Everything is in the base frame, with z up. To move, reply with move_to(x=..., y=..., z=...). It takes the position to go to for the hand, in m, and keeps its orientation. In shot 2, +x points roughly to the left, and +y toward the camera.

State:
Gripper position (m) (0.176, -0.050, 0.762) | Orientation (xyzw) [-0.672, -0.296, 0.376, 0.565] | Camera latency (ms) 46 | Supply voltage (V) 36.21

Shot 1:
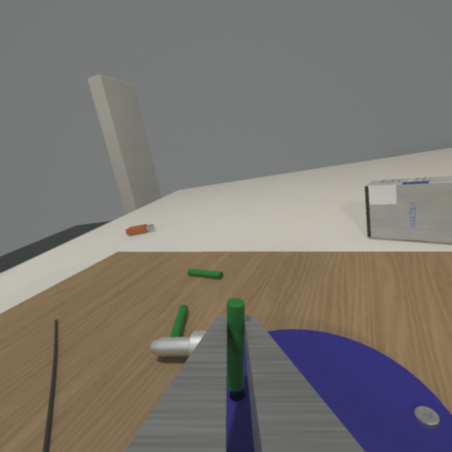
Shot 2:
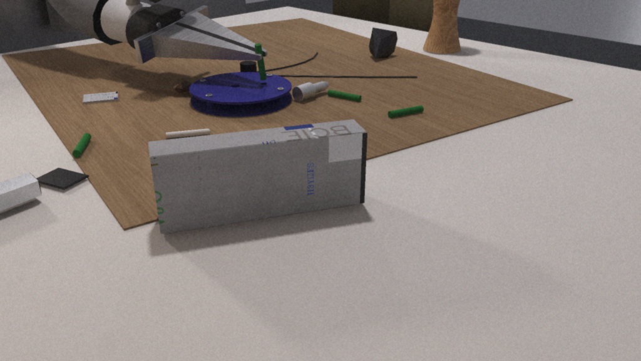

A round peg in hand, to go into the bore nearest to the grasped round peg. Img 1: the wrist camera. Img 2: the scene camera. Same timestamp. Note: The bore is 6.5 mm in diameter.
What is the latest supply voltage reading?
36.21 V
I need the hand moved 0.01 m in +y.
move_to(x=0.176, y=-0.040, z=0.762)
